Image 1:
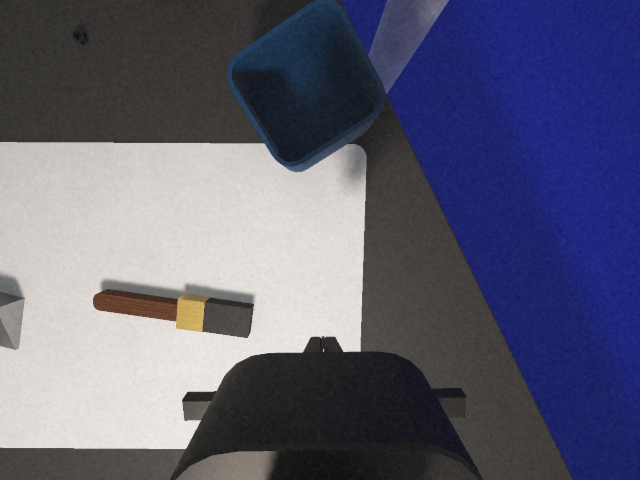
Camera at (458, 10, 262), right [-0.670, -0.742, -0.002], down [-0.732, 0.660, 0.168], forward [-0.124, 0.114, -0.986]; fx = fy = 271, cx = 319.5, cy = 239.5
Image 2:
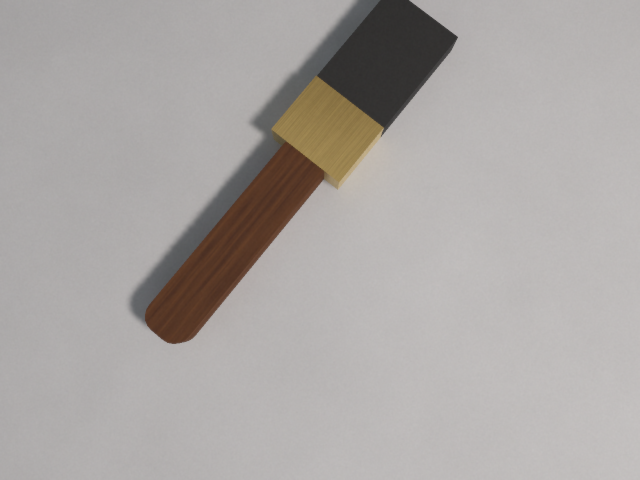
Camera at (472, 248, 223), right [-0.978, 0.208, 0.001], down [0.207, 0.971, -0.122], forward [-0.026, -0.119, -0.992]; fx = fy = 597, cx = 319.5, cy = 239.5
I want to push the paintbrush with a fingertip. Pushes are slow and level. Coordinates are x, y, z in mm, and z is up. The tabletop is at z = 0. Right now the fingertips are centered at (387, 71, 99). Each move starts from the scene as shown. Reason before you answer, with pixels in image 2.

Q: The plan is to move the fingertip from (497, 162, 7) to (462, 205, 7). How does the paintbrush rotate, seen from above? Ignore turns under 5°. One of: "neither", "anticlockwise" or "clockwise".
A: Center of mass: (309, 155)
Path: (206, 100) to (322, 192)
Looking along the push, its line passes 8 mm right of the center of mass.
Pushing on the right turns it counterclockwise.
Answer: anticlockwise

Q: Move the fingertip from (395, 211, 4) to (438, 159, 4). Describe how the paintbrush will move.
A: Center of mass: (309, 155)
Path: (500, 172) to (359, 64)
Looking along the push, its line passes 40 mm right of the center of mass.
Pushing on the right turns it counterclockwise.
Answer: It slides, and turns counterclockwise by about 20° (seen from above).
